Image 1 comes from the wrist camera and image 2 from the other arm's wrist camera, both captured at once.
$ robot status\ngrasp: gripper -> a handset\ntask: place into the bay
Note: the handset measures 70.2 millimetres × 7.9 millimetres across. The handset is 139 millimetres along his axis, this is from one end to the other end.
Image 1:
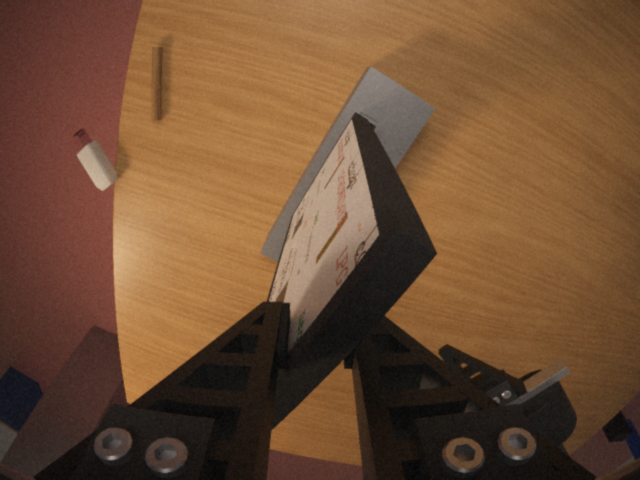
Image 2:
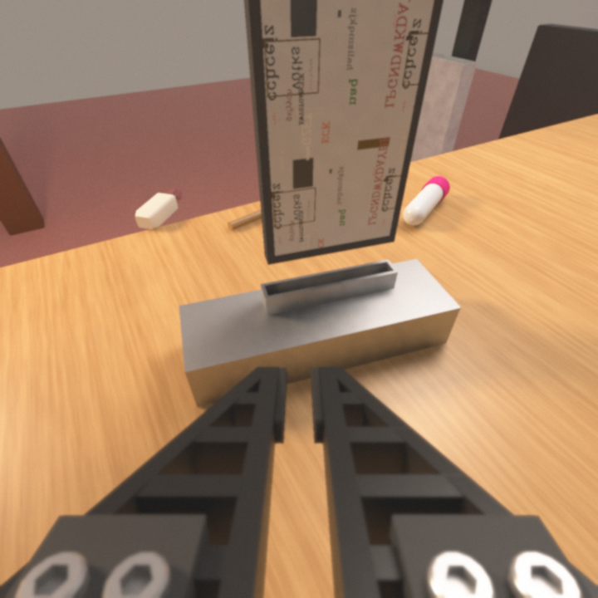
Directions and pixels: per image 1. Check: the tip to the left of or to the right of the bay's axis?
Left

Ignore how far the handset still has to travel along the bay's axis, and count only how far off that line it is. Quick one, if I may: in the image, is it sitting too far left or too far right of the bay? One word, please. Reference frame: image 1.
left

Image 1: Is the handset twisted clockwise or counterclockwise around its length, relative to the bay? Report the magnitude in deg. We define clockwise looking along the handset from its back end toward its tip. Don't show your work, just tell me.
0 degrees

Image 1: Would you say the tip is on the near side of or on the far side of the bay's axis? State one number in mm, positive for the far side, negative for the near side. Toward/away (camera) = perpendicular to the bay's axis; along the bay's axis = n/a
-5.6

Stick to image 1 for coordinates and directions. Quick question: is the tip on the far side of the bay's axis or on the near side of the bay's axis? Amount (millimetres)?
5.6 mm to the near side

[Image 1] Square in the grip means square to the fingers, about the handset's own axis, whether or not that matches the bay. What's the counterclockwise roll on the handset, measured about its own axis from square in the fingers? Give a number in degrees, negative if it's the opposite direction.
-30
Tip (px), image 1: x=327, y=169
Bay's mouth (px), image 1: x=337, y=173
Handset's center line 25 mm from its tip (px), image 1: x=326, y=184
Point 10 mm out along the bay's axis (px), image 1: x=337, y=178
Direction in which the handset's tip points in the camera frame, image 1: [0.06, -0.46, 0.88]
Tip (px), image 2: x=331, y=249
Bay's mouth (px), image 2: x=330, y=277
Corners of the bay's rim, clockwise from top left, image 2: x=264, y=285, x=386, y=261, x=394, y=270, x=268, y=296
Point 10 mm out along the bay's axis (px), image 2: x=331, y=262
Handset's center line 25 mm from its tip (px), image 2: x=333, y=206
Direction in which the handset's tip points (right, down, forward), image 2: [0.00, 0.74, 0.68]
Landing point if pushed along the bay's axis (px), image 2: x=329, y=268
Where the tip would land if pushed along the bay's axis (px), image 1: x=328, y=163
